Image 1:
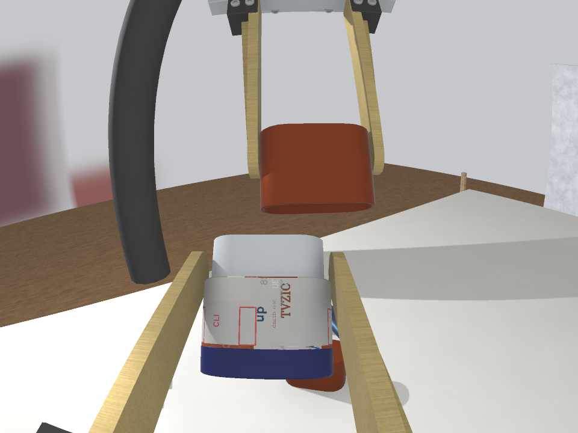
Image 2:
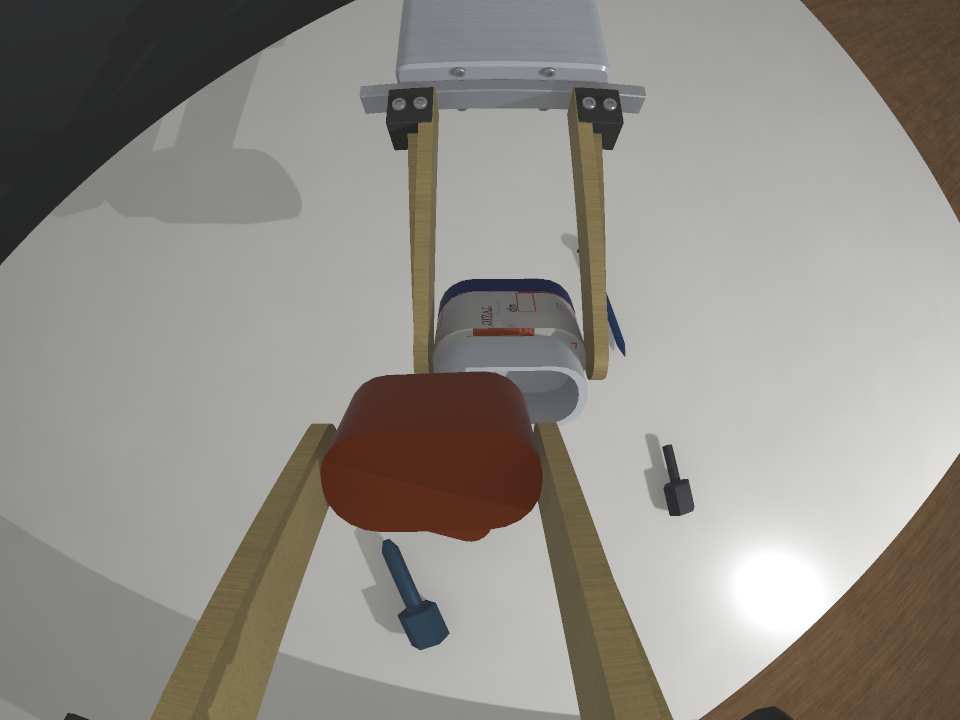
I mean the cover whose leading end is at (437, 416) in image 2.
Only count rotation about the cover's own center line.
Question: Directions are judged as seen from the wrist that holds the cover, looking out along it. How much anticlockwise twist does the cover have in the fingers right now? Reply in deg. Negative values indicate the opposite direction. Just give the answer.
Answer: 2
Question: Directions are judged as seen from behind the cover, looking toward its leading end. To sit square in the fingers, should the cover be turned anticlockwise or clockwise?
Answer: clockwise
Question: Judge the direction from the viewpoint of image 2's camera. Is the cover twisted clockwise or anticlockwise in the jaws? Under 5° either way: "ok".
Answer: ok
